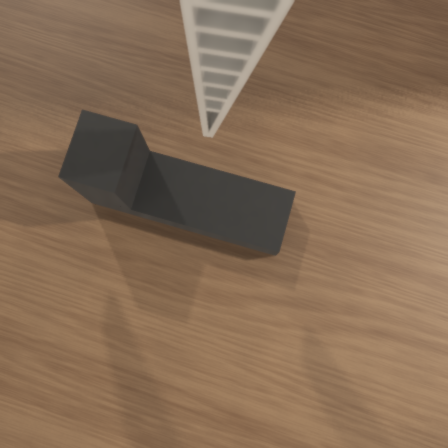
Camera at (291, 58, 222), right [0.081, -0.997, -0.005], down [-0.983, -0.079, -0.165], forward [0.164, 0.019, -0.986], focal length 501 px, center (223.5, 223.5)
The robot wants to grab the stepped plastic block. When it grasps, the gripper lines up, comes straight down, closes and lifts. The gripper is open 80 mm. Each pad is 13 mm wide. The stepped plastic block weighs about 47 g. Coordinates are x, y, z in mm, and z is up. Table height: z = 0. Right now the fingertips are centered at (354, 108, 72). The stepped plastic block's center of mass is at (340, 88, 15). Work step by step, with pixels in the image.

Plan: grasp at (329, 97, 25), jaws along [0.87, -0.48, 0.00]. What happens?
Open fingertips: (77, 288) and (192, 126)
Their height above the table: 25 mm
Way in: clear.
The fingers overlap it by 21 mm from their tips.
They only catch its edge, so the first finger pushes it aside.
Answer: A finger catches its edge, and pushes it aside.
